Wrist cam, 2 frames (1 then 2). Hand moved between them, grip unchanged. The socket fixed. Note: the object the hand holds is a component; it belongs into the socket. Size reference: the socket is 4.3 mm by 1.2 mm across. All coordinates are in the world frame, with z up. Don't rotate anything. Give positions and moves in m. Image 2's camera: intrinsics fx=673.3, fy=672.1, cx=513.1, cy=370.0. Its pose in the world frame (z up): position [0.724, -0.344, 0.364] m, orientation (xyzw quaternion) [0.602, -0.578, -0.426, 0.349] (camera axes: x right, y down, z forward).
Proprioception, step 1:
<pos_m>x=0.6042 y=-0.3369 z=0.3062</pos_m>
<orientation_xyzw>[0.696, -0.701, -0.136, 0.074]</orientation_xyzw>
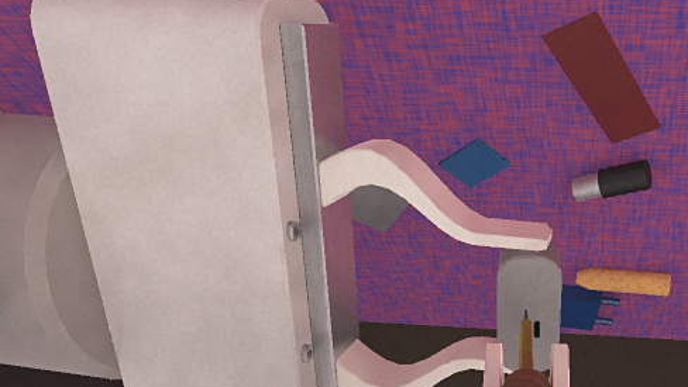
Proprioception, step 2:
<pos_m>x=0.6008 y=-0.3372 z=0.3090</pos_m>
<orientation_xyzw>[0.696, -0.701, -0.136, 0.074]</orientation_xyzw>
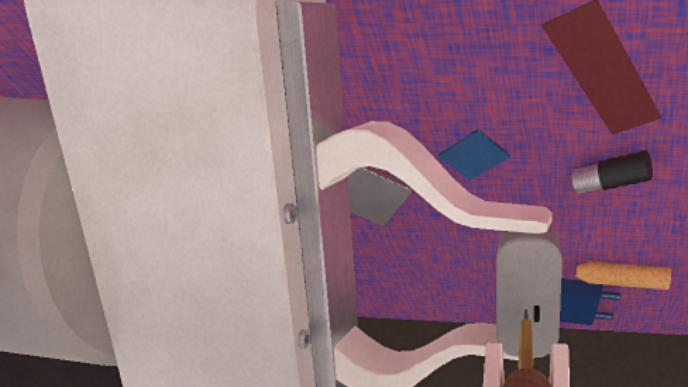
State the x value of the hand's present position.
0.6008

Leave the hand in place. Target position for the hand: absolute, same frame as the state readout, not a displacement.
x=0.6008 y=-0.3372 z=0.3090

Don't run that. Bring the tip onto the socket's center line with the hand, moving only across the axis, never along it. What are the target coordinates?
x=0.6007 y=-0.3401 z=0.3088

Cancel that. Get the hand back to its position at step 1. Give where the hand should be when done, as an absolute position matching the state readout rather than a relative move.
x=0.6042 y=-0.3369 z=0.3062
